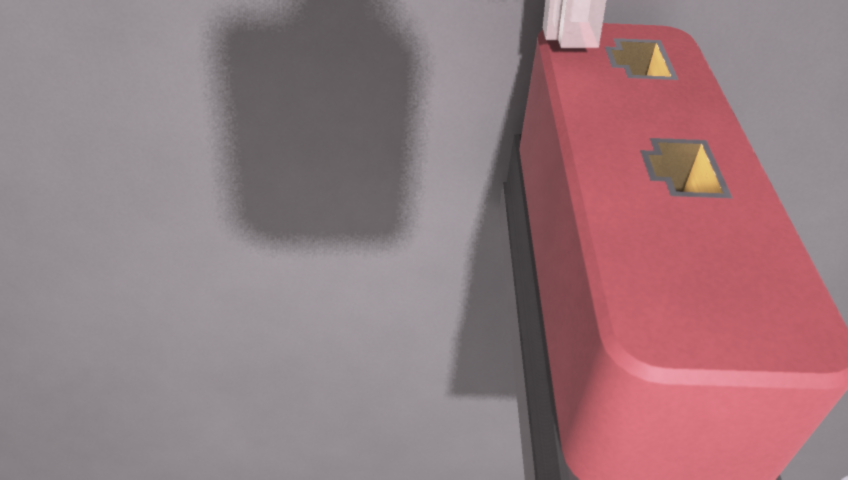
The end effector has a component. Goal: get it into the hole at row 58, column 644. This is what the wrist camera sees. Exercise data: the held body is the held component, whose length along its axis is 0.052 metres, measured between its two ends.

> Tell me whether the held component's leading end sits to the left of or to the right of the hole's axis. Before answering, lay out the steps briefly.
Tip at x=574, y=34, hole at x=644, y=58
Gap along the axis ≈ 3.3 mm
Pushed straight in, it lands at x=571, y=51
Its miss has a component of 73.2 px to the left
Scale that way ≈ 5.57 px/mm
Offset = 73.2 / 5.57 = 13.1 mm
Final answer: left
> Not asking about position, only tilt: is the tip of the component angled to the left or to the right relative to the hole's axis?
right
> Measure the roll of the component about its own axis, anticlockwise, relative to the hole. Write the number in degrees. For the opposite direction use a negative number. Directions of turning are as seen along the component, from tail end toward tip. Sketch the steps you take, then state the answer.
Across its tip, its midline runs from x=550, y=34 to x=599, y=34
Matched to the hole, that would run from x=550, y=34 to x=599, y=34
So it's rolled about 0°
Final answer: 0
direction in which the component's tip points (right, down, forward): [0.01, 0.77, 0.64]
